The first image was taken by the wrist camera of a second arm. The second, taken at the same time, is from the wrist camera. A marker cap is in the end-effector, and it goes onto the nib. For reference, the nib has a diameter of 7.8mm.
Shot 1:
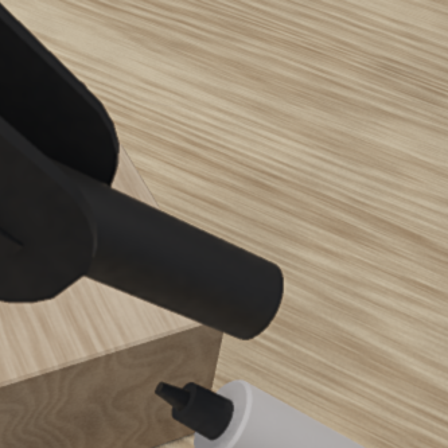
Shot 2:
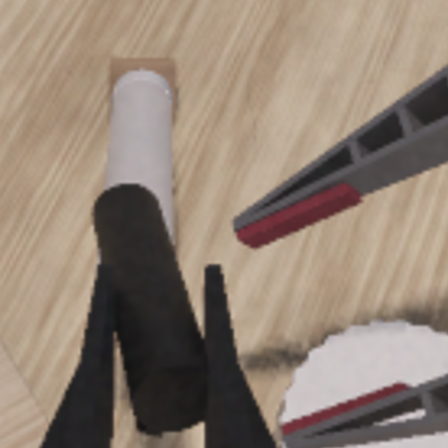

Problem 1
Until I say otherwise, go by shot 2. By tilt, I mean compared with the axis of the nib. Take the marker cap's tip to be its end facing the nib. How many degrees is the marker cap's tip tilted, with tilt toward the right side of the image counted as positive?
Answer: -9°
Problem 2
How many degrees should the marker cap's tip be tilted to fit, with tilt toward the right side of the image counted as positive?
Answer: 9°
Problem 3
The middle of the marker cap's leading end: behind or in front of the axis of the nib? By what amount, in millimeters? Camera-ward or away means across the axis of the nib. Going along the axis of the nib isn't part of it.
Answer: in front, 26 mm
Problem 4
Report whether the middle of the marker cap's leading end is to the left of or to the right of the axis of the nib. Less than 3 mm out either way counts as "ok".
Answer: ok
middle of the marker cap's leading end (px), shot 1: x=257, y=301
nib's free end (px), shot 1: x=158, y=387
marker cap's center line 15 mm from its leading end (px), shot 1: x=171, y=264
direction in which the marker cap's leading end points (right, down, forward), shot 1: [0.85, 0.30, 0.43]
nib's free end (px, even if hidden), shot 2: x=132, y=329
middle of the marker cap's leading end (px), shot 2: x=125, y=212
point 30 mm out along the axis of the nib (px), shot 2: x=128, y=439
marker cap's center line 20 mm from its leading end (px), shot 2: x=143, y=276
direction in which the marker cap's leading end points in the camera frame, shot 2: [-0.16, -0.60, 0.78]
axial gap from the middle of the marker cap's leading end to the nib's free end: 1 mm
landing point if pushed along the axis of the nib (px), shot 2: x=125, y=208
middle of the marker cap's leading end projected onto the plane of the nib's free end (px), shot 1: x=263, y=305
